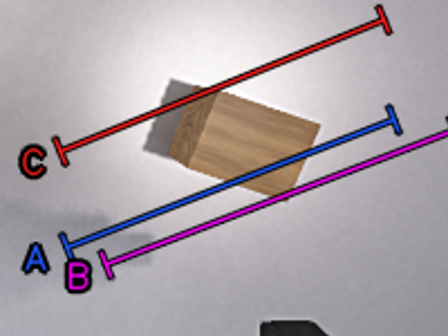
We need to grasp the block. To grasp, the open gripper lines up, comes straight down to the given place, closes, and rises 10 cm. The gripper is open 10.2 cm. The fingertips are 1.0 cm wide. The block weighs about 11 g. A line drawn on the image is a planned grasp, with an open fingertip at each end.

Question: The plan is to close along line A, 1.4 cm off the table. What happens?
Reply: It slips out as the fingers close.
